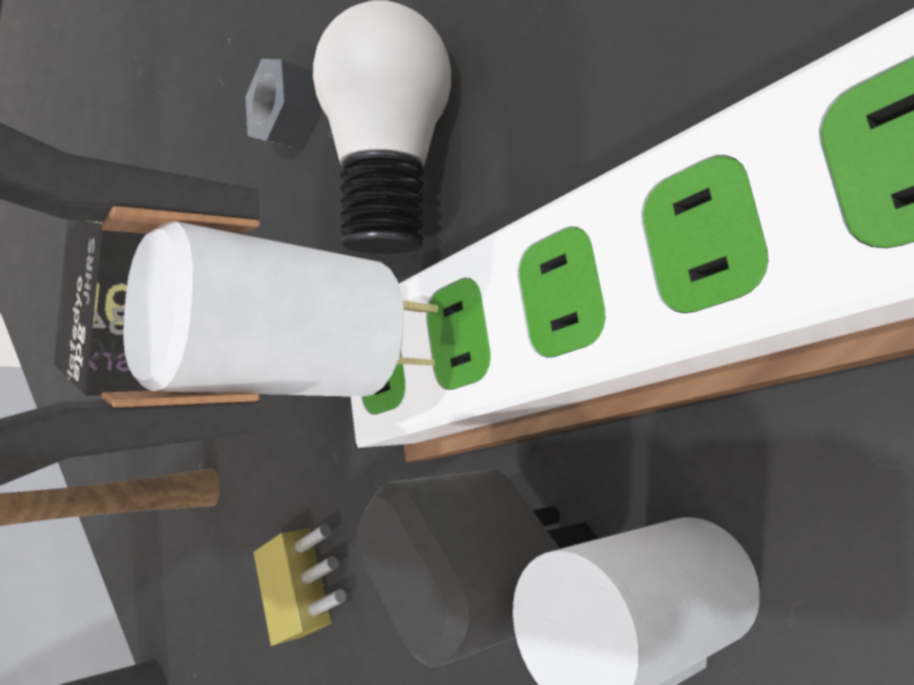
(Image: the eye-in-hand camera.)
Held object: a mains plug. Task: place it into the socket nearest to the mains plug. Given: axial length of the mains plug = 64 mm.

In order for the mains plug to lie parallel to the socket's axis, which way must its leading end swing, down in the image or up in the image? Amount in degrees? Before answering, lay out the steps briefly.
Leading end at [428, 335]
50 mm back along its center line: [228, 313]
If it were straight, that would be at [224, 322]
The difference has a component of 9.6 px up in the image
At about 5.34 px/mm, that's 9.6 / 5.34 = 1.8 mm
Its rear end leans asin(1.8 / 50) = 2° that way, so its leading end points down in the image
=> Up, 2°
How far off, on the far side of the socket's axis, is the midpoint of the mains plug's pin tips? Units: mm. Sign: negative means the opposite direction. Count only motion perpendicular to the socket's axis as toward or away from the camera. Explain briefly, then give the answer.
Leading end at [428, 335], socket at [456, 334]
Gap along the axis ≈ 6.8 mm
Pushed straight in, it lands at [449, 337]
Its miss has a component of 6.6 px away from the camera
Scale that way ≈ 2.76 px/mm
Offset = 6.6 / 2.76 = 2.4 mm
=> 2.4
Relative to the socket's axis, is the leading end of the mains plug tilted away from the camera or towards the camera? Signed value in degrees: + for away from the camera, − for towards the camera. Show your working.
Leading end at [428, 335]
50 mm back along its center line: [228, 313]
If it were straight, that would be at [224, 322]
The difference has a component of 2.5 px towards the camera
At about 2.26 px/mm, that's 2.5 / 2.26 = 1.1 mm
Its rear end leans asin(1.1 / 50) = 1° that way, so its leading end points away from the camera
=> 1
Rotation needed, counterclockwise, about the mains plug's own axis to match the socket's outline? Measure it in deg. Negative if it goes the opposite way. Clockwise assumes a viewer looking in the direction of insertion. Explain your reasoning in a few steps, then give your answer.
Across its leading end, its midline runs from [426, 365] to [430, 306]
Matched to the socket, that would run from [432, 364] to [425, 307]
So it's rolled about 15° clockwise
=> 15
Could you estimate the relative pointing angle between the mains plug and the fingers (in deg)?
12°
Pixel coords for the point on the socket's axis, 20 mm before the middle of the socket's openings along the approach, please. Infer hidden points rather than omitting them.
[390, 329]
